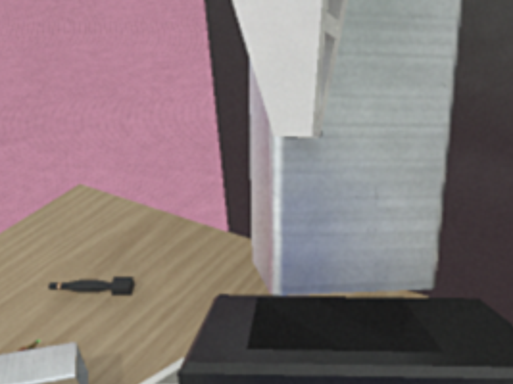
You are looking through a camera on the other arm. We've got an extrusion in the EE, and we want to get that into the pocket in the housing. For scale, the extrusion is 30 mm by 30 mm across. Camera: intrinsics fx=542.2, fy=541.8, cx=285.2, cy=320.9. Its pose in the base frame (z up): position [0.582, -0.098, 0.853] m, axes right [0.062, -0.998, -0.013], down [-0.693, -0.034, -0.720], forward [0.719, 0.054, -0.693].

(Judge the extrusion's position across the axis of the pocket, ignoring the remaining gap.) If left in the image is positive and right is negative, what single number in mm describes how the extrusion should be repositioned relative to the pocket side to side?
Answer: -0.7 mm
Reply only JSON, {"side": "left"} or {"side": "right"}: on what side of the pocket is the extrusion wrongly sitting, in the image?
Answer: {"side": "left"}
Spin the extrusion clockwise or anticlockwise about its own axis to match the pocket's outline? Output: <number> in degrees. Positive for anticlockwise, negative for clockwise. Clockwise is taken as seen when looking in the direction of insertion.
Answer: -10
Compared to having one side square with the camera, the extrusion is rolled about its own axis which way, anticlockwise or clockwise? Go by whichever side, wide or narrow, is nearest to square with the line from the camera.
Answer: anticlockwise
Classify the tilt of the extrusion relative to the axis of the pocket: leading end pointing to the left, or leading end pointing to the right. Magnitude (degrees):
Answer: 0 deg
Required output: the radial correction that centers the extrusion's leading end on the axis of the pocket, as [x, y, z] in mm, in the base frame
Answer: [-10.2, -0.3, 5.1]
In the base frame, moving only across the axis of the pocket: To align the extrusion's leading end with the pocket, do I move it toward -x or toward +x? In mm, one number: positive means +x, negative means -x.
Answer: -10.2
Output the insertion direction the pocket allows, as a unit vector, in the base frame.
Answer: [-0.44, 0.00, -0.90]
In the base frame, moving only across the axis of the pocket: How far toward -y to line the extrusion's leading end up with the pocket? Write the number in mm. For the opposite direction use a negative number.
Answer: +0.3
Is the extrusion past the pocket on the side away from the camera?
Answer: Yes
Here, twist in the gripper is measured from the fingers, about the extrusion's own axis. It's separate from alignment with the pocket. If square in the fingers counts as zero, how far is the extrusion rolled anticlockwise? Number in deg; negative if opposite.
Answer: +31
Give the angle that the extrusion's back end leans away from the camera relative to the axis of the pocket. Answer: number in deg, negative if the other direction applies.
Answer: -1
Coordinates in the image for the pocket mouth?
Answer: (336, 321)
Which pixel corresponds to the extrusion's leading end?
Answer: (335, 271)
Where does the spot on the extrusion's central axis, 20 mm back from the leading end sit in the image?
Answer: (338, 166)
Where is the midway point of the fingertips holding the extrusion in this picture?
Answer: (338, 139)
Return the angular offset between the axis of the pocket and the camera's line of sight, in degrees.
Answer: 73 deg
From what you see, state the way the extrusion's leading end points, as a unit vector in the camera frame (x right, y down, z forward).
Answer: [-0.01, 0.95, 0.32]
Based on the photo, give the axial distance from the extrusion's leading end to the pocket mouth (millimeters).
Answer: 6.7 mm
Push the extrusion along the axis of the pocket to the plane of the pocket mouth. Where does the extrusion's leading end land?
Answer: (333, 304)
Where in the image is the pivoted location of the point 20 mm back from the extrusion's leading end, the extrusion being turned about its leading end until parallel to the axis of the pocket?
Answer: (339, 166)
